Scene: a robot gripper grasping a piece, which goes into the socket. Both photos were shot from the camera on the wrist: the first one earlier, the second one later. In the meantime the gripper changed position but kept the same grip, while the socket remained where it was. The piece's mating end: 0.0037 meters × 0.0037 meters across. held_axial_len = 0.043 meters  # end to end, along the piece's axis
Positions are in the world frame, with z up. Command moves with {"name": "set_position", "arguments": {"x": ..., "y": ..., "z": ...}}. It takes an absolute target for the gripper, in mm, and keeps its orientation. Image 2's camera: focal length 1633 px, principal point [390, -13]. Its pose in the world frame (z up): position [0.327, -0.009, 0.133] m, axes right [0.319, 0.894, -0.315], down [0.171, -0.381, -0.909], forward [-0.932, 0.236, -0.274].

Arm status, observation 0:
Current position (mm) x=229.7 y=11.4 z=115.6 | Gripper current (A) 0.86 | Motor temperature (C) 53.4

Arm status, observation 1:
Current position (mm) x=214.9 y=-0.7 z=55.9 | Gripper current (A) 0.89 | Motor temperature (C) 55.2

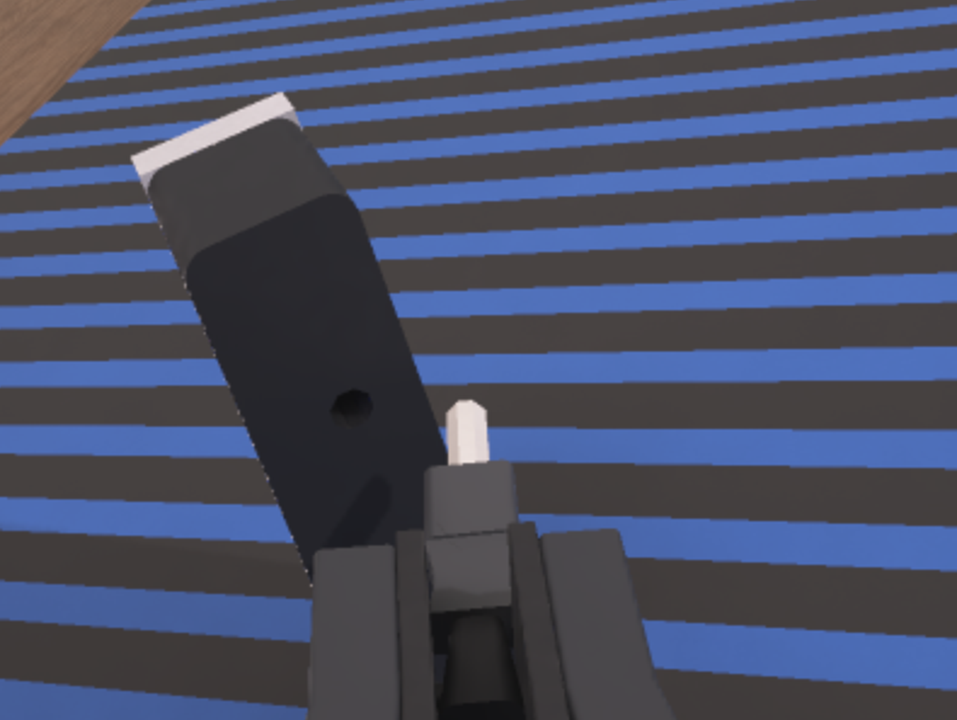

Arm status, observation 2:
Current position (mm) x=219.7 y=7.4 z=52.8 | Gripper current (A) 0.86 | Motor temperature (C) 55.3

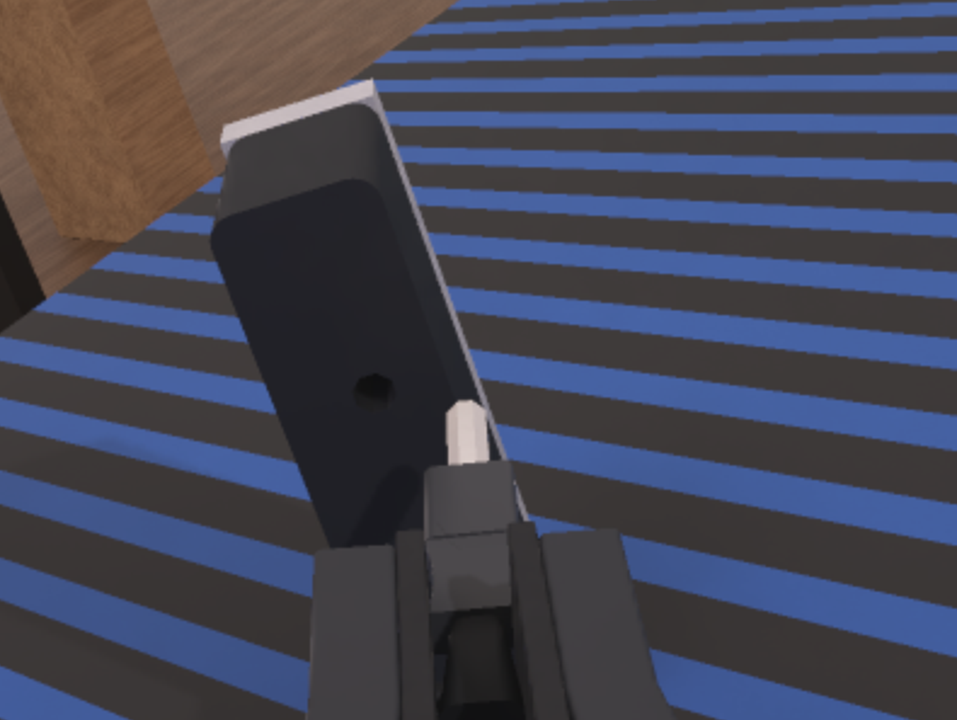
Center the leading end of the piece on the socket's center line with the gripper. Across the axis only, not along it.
{"name": "set_position", "arguments": {"x": 216.6, "y": -1.5, "z": 52.9}}
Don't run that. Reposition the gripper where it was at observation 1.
{"name": "set_position", "arguments": {"x": 214.9, "y": -0.7, "z": 55.9}}
